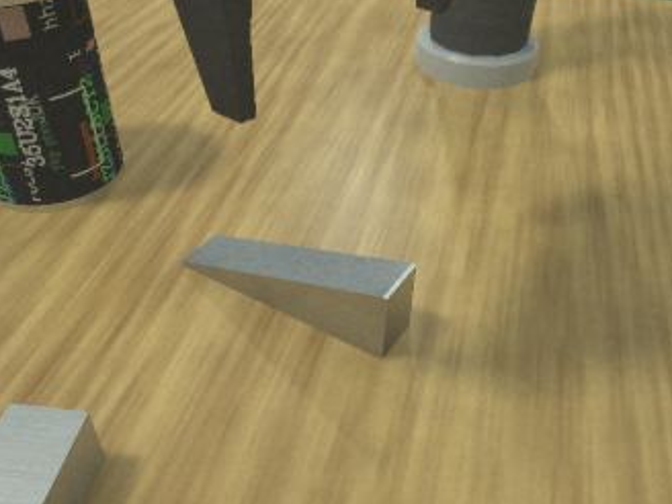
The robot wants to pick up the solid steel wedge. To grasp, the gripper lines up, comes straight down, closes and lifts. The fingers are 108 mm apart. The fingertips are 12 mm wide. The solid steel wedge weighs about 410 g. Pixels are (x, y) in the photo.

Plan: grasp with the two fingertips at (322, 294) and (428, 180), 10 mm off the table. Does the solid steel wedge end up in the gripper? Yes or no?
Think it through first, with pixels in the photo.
Way in: a finger hits the solid steel wedge at (331, 273).
Answer: No
